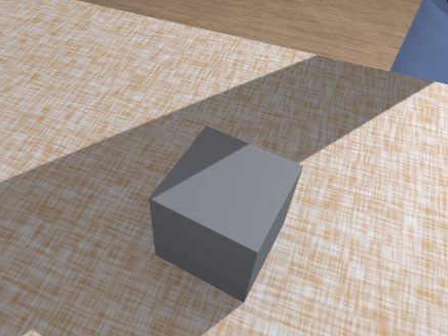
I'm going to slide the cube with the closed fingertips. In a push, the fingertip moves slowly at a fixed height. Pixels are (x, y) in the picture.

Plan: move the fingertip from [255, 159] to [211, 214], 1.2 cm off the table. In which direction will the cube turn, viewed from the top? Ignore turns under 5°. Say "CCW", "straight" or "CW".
CCW

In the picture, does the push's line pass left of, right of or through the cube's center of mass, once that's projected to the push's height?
Left of it

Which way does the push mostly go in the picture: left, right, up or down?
down
